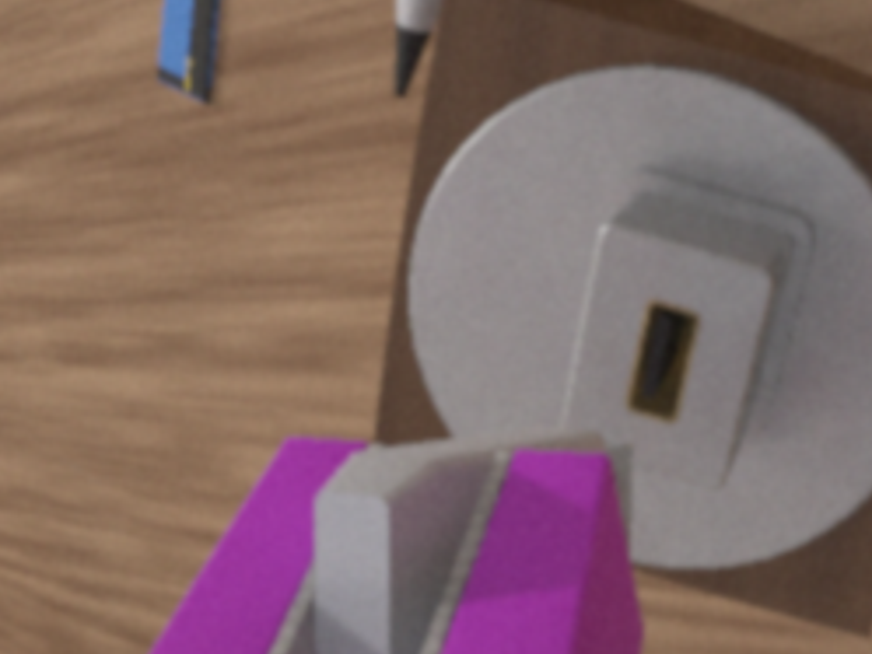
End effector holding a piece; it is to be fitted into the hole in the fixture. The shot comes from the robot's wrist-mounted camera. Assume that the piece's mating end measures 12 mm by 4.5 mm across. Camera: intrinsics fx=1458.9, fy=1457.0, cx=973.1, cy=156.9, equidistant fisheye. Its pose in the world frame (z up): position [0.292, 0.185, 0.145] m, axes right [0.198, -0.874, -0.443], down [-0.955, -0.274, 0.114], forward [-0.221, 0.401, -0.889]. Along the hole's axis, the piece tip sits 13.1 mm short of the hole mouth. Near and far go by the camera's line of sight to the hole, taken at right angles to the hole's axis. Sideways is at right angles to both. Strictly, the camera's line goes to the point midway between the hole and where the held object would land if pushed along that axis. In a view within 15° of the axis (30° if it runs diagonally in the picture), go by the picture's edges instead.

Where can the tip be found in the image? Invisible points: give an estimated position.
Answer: (611,502)
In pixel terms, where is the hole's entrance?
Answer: (662,362)
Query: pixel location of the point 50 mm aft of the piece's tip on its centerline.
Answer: (362,579)
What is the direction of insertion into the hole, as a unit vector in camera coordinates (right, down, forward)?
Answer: [0.04, -0.25, 0.97]
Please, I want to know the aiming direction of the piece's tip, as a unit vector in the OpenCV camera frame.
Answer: [0.10, 0.12, 0.99]
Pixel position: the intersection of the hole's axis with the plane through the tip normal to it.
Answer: (630,414)
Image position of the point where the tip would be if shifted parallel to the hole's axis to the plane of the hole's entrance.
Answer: (643,445)
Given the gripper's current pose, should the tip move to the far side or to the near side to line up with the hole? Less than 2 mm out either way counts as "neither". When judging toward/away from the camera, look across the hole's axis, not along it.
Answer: near side
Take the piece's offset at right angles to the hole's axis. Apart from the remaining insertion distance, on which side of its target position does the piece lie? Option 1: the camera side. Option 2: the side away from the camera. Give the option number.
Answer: 2
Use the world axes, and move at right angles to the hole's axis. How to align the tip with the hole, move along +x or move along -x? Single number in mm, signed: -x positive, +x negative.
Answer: -10
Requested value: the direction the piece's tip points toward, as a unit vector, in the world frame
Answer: [-0.31, 0.28, -0.91]
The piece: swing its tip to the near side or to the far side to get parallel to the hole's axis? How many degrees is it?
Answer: near side, 16.6 degrees
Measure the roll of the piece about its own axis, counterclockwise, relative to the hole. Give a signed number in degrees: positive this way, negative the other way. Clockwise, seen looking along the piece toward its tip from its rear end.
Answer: +15.4
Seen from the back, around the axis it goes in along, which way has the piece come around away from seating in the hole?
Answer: Counterclockwise
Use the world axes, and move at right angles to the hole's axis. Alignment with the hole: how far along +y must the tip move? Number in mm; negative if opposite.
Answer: -1
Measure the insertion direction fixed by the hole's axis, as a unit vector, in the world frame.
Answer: [0.04, 0.42, -0.91]
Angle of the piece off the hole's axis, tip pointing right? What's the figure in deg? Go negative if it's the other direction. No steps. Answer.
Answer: +14.3
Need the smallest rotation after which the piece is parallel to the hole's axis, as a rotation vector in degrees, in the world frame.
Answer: [8, -19, -8]
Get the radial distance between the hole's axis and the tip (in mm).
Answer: 10 mm
